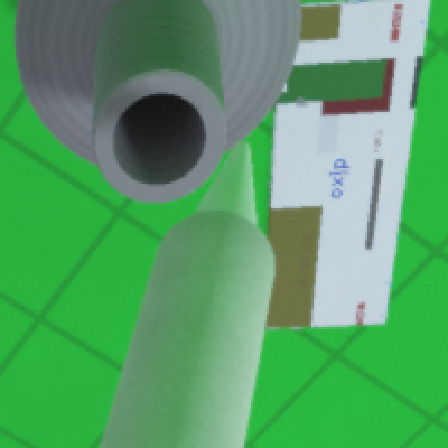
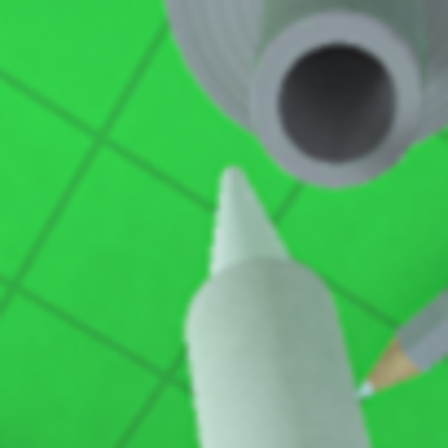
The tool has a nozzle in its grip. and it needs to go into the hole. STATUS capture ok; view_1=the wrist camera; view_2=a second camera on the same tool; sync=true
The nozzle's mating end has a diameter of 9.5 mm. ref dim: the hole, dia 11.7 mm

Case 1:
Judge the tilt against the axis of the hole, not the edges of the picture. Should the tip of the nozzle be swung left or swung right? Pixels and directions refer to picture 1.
It should be swung left.
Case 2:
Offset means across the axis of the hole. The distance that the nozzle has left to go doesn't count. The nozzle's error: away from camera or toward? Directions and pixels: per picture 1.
Toward the camera.
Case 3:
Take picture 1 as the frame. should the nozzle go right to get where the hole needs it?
no
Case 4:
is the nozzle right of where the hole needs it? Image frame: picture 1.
yes
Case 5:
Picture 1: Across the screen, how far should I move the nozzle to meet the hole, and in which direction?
9.9 mm to the left
